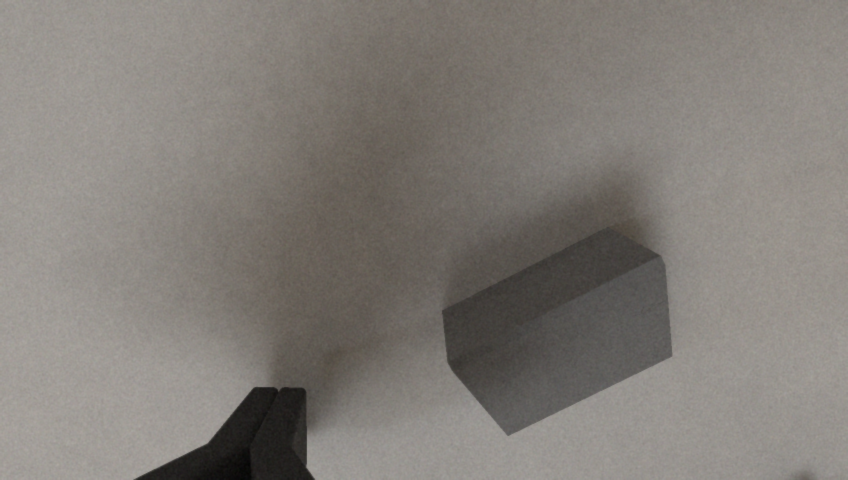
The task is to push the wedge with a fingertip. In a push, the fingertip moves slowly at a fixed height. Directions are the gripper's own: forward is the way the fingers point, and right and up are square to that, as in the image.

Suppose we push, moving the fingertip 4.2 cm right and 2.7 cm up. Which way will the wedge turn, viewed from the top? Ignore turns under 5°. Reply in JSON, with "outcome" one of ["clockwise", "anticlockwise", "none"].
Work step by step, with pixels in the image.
The push goes from (279, 427) to (459, 320).
In the image, it goes mostly right.
The center of mass is at (557, 329). Projected to the push's height, it's at (554, 325).
The push's line passes above the center of mass.
Pushing right, above the center of mass, turns it clockwise.
Answer: {"outcome": "clockwise"}

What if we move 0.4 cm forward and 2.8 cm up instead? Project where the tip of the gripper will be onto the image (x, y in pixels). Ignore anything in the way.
(280, 307)
